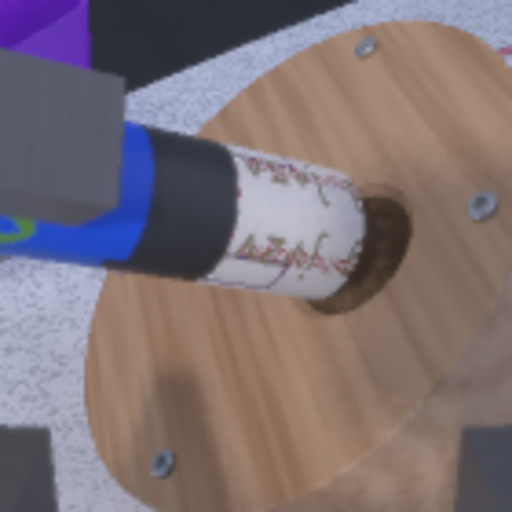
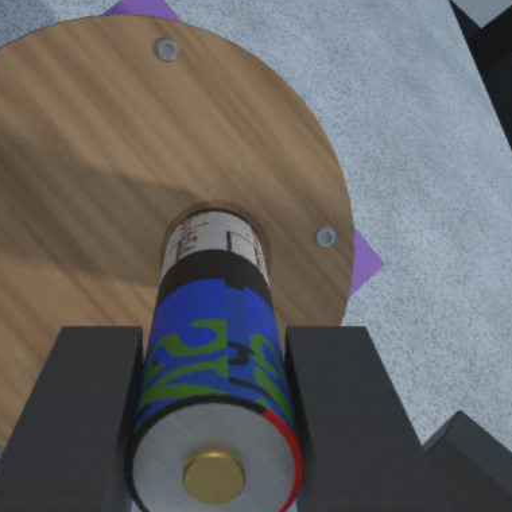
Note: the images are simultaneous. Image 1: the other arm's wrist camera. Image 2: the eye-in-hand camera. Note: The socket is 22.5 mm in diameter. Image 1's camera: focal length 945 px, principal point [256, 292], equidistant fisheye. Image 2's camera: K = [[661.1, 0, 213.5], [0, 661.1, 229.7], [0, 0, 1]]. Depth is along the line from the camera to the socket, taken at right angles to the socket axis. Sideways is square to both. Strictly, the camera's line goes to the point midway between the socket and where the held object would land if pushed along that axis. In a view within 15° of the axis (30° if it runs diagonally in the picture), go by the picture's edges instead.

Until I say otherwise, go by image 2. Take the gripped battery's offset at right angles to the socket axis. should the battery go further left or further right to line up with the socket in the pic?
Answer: further right
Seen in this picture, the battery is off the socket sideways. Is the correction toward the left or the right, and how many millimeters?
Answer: Toward the right, 1.4 mm
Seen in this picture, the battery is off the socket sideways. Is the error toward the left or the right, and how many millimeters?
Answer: Toward the left, 1.4 mm
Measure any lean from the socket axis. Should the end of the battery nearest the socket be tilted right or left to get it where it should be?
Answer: left
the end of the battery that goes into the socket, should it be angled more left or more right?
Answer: left
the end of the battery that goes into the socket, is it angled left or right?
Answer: right
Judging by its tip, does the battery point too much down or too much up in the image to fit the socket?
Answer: up
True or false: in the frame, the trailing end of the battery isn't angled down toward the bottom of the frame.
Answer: False
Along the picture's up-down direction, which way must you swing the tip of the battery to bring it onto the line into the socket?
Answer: Downward
